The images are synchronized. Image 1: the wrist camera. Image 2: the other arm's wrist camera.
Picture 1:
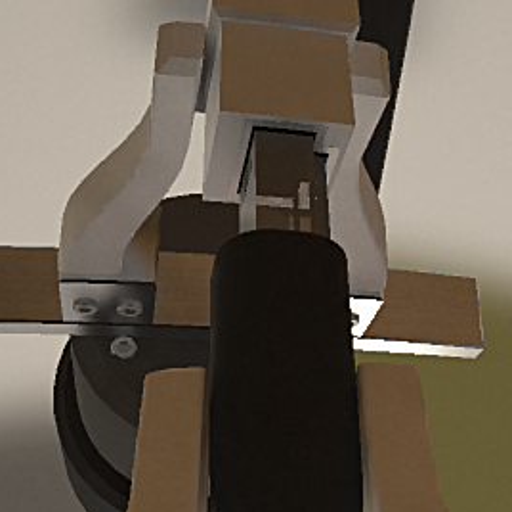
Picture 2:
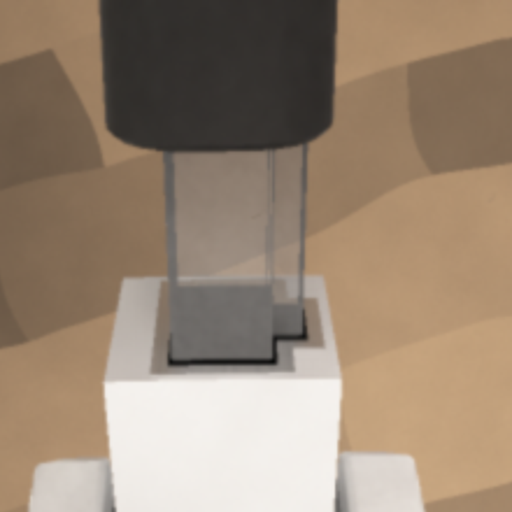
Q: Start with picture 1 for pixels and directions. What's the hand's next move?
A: It's lined up and straight, so slide it straight in.
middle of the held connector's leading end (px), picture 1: (274, 164)
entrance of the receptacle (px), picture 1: (275, 163)
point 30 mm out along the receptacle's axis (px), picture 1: (282, 388)
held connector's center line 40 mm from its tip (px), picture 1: (284, 482)
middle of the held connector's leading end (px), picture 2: (222, 321)
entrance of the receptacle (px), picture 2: (222, 323)
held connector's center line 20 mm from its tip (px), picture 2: (219, 44)
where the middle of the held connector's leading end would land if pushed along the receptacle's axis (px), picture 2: (222, 323)
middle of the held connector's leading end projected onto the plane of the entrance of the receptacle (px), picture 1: (274, 163)
